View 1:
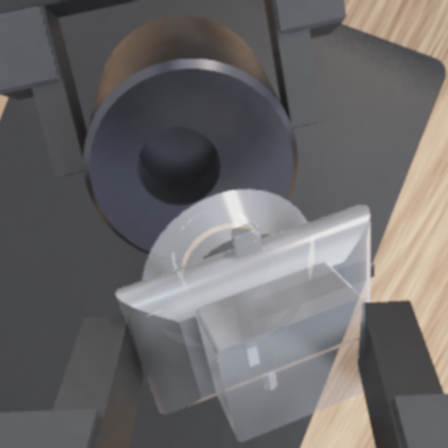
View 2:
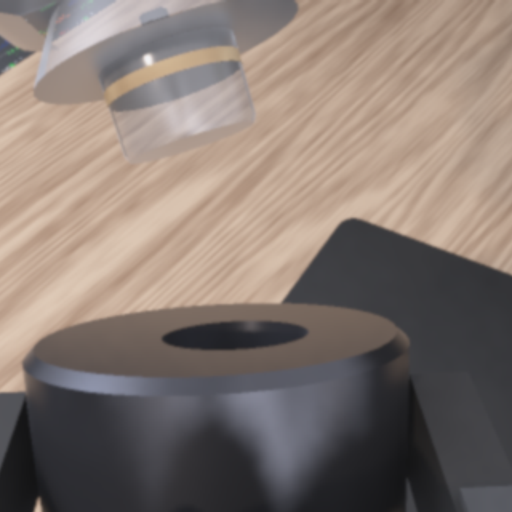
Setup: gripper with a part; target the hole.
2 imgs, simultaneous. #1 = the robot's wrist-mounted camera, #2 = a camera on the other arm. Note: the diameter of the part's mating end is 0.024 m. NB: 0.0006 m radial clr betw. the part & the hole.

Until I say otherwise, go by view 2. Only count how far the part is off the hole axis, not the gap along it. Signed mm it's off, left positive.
6 mm
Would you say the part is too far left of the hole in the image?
Yes
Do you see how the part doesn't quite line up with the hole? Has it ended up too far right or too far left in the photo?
It's ended up too far left.
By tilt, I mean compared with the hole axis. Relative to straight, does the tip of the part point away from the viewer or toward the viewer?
toward
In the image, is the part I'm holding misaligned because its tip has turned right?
Yes
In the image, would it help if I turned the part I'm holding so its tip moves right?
No
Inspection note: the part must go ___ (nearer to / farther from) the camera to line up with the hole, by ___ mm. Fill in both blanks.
Nearer to, 10 mm
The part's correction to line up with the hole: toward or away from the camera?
Toward
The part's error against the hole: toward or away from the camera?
Away
